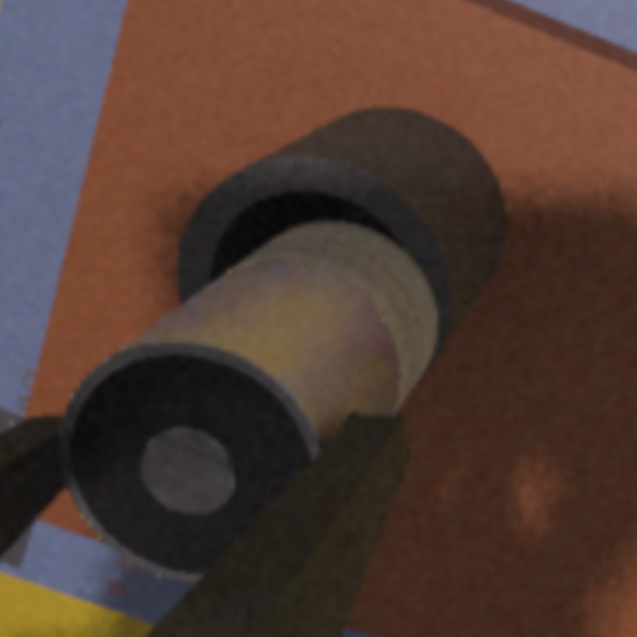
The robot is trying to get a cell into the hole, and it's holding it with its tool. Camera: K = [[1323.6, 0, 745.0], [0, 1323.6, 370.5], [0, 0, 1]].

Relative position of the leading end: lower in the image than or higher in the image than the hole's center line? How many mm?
lower, 3.3 mm

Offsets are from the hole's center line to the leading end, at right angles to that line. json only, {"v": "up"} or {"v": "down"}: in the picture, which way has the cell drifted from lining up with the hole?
{"v": "down"}

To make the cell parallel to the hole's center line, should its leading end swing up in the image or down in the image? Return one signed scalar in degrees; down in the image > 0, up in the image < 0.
0.0

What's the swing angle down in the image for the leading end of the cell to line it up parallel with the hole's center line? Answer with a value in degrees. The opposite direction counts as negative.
0.0

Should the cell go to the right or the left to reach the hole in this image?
The left

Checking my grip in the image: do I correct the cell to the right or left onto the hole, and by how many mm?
Left, 3.2 mm
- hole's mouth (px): (314, 292)
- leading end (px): (340, 316)
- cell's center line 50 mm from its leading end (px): (191, 468)
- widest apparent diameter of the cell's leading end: 202 px
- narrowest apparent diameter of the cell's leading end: 179 px
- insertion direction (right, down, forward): [0.00, -0.33, 0.94]
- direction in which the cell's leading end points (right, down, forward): [0.00, -0.33, 0.94]
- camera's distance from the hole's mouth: 18.4 cm
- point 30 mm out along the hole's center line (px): (230, 367)
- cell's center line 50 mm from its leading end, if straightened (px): (191, 468)
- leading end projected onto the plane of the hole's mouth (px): (340, 316)
